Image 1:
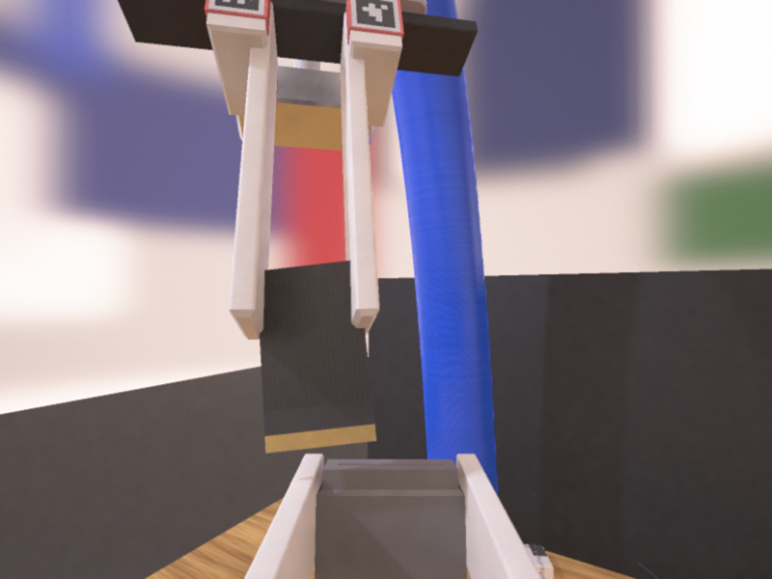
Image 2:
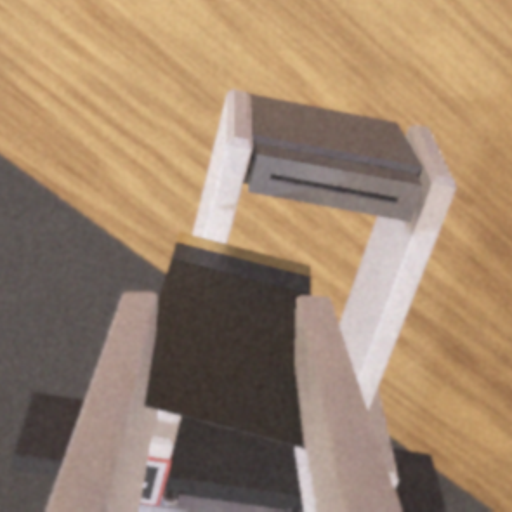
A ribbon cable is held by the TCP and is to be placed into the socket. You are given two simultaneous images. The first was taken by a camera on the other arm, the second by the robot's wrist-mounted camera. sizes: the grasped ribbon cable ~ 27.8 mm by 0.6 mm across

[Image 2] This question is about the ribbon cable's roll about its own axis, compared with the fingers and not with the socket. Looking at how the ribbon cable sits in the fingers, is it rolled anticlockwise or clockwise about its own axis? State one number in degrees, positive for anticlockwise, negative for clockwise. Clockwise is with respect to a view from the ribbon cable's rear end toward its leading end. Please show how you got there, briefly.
Across its leading end, its midline runs from [181, 233] to [307, 266]
Square in the fingers, that would run from [180, 245] to [309, 253]
So it's rolled about 12° clockwise
Final answer: -12

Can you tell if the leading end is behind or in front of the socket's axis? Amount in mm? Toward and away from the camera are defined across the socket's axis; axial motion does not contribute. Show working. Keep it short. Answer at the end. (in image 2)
Image 2: leading end at [244, 249], socket at [335, 189]
Image 1: leading end at [321, 446], socket at [390, 464]
Let g be the gap along the axis, d the offset away from image 2's camera, and s the offset to the right in image 2
s ≈ -21.0 mm
In image 2 it looks 6.4 mm out along the axis: 0.51 g + 0.85 d + 0.11 s = 6.4
In image 1 it looks 4.0 mm out along the axis: 0.96 g - 0.27 d + 0.11 s = 4.0
Solving: g = 8.1 mm, d = 5.4 mm
Final answer: 5.4 mm behind

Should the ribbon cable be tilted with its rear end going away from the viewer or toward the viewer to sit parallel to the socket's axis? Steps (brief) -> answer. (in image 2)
If it were straight, the ribbon cable would be seen about 34° from end-on
It's seen about 30° from end-on
Its rear end leans 34 - 30 = 4° toward the viewer, so its leading end points away from the viewer
Final answer: away
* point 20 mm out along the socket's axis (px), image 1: [390, 391]
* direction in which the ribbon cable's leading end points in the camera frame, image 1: [0.11, 0.98, -0.17]
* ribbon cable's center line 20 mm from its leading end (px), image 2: [237, 309]
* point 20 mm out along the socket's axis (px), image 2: [352, 243]
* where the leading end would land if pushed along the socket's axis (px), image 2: [243, 227]
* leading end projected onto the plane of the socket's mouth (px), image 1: [320, 480]

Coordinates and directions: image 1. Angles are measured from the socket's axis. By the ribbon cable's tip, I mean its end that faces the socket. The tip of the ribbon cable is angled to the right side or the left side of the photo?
It is angled to the right side.

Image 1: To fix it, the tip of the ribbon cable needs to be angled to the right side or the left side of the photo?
It needs to be angled to the left side.
